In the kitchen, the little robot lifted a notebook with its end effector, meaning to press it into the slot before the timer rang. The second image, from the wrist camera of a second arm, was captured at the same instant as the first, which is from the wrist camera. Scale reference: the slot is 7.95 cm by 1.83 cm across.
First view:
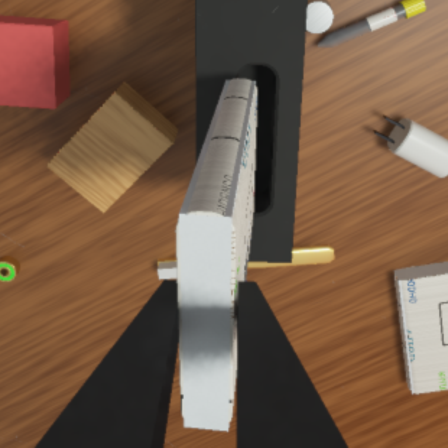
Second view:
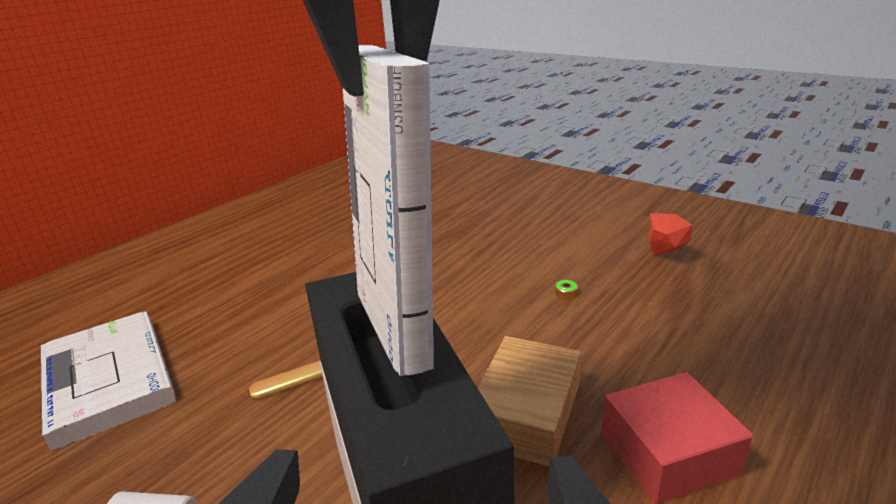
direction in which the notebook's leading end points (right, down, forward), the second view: [0.00, 0.91, 0.41]
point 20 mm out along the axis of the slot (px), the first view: [256, 159]
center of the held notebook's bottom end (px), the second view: [391, 325]
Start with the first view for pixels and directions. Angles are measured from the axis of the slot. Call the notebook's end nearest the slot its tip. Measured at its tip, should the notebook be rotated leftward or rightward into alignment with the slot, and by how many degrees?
Leftward, 4.8°
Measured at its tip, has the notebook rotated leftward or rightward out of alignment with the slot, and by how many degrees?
Rightward, 4.8°
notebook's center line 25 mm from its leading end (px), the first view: [234, 178]
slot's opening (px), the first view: [255, 143]
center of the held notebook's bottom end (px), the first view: [239, 153]
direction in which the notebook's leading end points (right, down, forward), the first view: [0.10, -0.35, 0.93]
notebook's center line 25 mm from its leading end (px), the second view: [389, 274]
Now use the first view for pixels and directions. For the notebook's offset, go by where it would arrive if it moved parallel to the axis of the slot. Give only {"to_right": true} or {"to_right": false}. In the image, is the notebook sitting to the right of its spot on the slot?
{"to_right": false}
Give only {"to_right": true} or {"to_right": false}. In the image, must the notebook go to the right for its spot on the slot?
{"to_right": true}
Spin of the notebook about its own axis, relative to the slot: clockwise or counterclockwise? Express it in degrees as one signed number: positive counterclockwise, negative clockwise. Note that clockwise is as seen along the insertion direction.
0.0
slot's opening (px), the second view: [377, 345]
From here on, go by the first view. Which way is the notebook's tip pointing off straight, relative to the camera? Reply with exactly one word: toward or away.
toward
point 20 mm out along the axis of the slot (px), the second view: [371, 308]
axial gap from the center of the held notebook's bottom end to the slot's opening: 7.1 mm
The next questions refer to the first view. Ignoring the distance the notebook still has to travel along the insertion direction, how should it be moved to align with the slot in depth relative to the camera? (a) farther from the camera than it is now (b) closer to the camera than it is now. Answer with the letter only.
b
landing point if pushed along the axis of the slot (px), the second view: [393, 338]
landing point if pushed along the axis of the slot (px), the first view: [239, 148]
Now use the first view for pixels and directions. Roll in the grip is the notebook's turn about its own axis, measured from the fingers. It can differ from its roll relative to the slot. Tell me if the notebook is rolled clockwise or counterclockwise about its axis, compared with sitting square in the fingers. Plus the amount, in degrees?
0.1 deg counterclockwise
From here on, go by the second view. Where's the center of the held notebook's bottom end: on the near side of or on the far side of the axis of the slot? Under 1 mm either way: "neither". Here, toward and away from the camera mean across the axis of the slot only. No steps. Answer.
far side
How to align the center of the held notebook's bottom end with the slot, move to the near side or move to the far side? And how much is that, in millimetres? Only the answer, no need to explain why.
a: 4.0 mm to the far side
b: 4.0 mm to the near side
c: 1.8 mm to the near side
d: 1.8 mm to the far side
b
